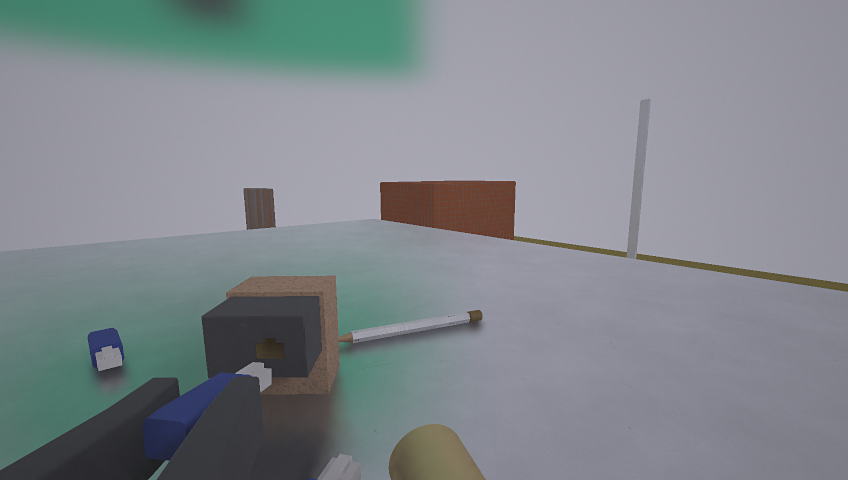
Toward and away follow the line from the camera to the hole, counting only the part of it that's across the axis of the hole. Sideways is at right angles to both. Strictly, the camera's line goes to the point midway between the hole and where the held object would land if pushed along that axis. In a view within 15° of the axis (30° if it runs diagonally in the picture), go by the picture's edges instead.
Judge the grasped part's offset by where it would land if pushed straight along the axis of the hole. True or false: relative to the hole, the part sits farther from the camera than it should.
True
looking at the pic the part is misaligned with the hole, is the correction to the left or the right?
to the left
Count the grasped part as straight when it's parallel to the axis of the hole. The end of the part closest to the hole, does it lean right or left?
It leans right.
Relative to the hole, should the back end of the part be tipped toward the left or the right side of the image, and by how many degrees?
Toward the right side, 12 degrees
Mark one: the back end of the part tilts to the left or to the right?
left
